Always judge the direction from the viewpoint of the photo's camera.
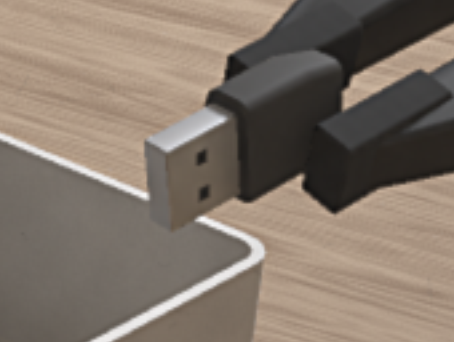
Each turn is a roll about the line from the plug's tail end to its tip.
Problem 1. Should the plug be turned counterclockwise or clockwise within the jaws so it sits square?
clockwise

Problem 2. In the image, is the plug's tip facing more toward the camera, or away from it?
toward
